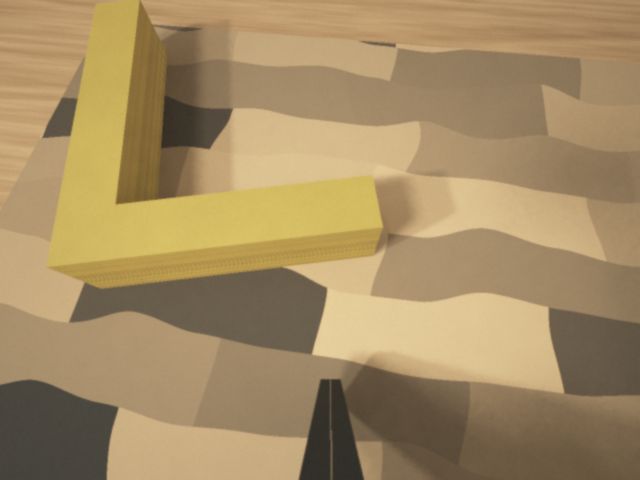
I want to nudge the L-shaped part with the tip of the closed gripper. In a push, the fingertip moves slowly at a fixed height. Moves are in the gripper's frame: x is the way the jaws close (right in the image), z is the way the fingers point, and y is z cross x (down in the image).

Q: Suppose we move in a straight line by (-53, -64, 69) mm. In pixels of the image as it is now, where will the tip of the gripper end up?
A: (213, 170)

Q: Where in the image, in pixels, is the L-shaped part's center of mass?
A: (172, 171)

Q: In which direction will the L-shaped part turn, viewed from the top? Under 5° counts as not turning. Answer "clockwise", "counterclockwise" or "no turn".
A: counterclockwise

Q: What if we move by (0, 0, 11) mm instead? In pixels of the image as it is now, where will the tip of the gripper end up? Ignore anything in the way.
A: (330, 368)

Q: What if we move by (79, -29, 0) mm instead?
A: (580, 328)
